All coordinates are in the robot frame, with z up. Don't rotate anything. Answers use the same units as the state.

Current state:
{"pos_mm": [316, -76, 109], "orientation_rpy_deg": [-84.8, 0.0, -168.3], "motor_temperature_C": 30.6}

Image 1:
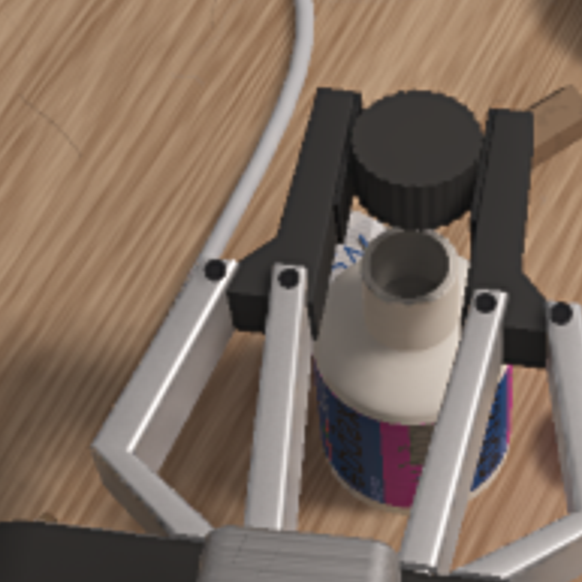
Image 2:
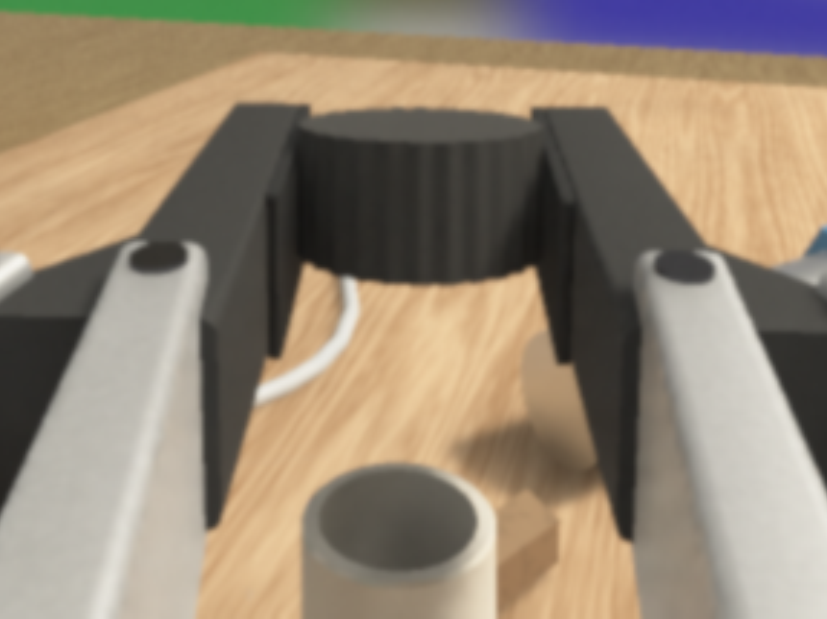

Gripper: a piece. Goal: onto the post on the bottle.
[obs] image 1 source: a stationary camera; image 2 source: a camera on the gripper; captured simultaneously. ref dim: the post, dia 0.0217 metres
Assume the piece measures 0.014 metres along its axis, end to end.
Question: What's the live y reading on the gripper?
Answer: -76 mm
